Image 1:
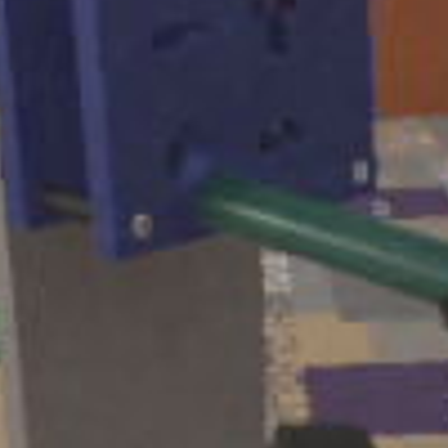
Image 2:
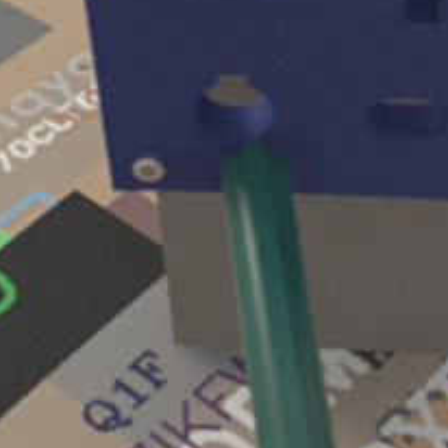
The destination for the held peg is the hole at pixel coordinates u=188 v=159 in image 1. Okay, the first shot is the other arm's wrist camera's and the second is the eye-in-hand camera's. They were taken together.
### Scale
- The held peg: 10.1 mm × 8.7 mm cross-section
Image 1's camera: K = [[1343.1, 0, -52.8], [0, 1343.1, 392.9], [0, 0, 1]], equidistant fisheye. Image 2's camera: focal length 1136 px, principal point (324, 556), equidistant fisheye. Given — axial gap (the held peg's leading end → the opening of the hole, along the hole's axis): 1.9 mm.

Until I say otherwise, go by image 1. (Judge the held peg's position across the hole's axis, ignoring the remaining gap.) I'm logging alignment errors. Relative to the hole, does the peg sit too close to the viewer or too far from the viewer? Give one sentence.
It sits too far from the viewer.
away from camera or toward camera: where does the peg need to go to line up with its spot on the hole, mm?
toward camera, 5.2 mm
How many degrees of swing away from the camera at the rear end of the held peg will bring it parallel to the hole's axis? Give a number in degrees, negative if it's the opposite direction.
-11
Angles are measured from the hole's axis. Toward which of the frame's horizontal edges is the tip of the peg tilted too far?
Toward the top edge
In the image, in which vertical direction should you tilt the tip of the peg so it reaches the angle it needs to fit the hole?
Down
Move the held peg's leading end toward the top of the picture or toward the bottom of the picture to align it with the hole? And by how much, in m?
up, 0.0064 m
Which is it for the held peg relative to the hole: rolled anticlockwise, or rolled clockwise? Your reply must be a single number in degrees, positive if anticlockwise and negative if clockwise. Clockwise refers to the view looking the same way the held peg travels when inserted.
+2
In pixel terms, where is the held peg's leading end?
(209, 202)
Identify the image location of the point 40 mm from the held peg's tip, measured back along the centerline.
(399, 263)
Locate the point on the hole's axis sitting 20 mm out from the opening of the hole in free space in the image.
(264, 176)
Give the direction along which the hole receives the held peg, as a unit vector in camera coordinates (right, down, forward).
[-0.47, -0.27, 0.84]
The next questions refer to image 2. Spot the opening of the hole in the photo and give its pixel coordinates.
(233, 113)
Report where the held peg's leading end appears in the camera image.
(254, 168)
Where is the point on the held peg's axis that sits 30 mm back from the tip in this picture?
(285, 371)
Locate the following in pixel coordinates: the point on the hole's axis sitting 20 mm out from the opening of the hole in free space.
(223, 232)
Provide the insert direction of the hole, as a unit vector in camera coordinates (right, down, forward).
[0.01, -0.91, 0.42]
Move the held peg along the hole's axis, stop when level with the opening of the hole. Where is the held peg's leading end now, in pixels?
(254, 157)
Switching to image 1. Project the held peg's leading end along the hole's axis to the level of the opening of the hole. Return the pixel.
(202, 200)
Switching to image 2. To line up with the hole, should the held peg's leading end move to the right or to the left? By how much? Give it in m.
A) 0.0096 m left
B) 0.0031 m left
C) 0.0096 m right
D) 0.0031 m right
B
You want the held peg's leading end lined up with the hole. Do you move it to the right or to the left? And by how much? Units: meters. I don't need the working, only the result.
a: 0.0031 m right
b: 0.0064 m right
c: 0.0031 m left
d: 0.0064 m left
c
